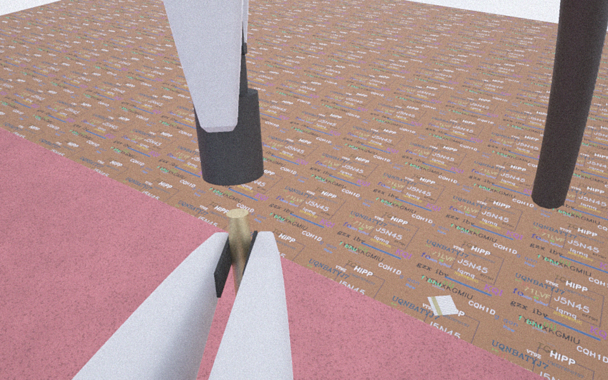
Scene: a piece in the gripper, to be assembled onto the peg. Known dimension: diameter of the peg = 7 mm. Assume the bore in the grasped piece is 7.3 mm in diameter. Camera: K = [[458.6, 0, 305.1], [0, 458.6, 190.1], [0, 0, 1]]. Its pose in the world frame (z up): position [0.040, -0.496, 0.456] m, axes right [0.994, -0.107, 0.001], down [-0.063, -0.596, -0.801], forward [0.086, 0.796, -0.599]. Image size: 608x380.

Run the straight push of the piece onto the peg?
Yes. It's lined up and straight, so guide it straight on.
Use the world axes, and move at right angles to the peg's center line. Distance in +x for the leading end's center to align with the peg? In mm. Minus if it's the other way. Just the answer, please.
0
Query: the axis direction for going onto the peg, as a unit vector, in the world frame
[0.01, -0.26, -0.97]
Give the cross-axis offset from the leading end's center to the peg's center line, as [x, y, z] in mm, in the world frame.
[0.0, 0.0, 0.0]
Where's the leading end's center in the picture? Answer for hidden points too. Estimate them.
(233, 175)
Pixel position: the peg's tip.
(237, 213)
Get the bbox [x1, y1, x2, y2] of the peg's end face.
[226, 208, 248, 217]
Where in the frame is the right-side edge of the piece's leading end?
(264, 172)
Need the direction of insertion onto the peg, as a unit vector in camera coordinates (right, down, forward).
[0.04, 0.93, 0.37]
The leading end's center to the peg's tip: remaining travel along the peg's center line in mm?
13 mm
